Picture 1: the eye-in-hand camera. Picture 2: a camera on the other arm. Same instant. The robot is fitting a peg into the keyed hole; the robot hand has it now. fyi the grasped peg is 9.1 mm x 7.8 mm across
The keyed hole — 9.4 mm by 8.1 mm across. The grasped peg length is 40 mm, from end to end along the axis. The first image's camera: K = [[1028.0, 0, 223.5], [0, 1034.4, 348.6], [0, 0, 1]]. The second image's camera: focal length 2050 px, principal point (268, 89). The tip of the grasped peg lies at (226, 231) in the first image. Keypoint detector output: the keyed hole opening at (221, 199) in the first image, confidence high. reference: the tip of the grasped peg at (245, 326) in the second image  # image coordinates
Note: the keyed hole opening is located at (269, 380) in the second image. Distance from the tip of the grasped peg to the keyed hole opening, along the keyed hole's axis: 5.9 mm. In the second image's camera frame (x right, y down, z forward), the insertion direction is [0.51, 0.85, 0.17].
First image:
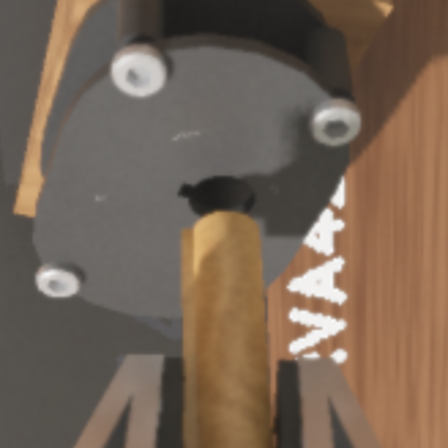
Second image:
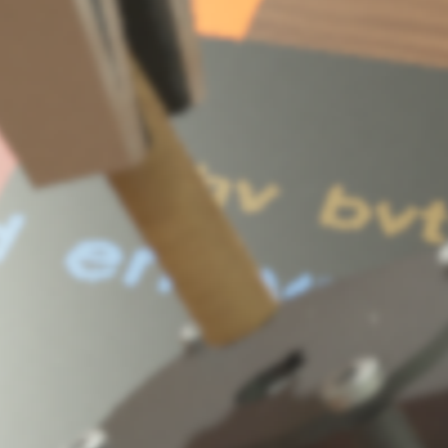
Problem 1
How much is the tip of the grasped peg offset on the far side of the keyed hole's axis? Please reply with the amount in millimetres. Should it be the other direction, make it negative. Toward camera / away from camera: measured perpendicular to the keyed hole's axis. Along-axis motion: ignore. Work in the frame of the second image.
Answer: -0.7
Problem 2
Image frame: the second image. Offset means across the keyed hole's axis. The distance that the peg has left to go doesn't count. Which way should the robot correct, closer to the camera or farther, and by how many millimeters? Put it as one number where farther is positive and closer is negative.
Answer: +0.7 mm
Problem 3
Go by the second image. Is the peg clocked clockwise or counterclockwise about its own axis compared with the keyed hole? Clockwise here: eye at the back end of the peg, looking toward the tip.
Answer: counterclockwise
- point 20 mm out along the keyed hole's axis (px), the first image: (227, 336)
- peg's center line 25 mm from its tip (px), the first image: (233, 419)
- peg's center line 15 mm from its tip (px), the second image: (163, 192)
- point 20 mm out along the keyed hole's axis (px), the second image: (160, 202)
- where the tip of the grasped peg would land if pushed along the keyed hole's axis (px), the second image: (277, 378)
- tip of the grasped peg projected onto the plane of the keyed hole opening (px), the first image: (224, 193)
